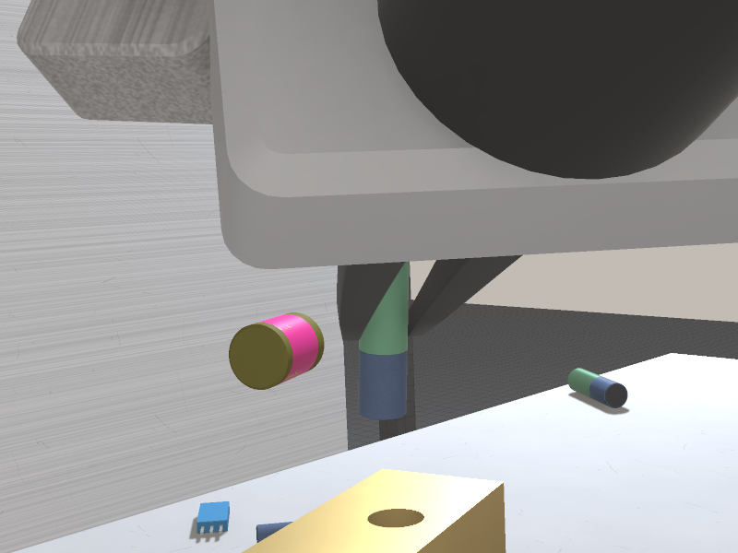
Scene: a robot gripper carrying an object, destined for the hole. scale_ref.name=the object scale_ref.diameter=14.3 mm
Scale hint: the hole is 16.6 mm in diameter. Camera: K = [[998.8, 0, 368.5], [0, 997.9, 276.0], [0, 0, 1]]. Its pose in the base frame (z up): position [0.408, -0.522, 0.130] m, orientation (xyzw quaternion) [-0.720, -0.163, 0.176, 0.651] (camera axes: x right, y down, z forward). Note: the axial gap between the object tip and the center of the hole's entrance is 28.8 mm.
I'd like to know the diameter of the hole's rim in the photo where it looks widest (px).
57 px
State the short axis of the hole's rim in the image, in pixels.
19 px
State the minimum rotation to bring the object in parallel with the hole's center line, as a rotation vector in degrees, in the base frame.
[-4, -5, 0]
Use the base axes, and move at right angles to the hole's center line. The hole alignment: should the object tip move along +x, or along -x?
+x
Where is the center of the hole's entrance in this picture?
[395, 517]
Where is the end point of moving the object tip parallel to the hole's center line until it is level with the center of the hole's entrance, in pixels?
[386, 507]
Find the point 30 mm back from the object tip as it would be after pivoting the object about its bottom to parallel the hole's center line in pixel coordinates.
[378, 312]
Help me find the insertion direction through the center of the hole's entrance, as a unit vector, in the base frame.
[0.00, 0.00, -1.00]
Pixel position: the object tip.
[382, 412]
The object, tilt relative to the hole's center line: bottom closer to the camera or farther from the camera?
farther
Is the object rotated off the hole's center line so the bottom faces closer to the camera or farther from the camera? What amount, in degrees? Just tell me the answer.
farther, 6°
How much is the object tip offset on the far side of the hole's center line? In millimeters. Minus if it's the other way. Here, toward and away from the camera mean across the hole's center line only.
10.1
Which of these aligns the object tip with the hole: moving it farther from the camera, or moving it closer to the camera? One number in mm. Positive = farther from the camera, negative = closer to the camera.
-10.1
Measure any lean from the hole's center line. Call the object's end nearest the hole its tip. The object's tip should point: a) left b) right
b
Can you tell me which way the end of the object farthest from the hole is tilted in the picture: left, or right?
Right
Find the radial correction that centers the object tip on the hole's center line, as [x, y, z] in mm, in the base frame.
[7.0, -7.7, 0.0]
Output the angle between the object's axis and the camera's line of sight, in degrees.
71°
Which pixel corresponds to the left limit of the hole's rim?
[367, 518]
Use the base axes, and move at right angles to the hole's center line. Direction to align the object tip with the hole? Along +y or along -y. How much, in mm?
-y, 7.7 mm
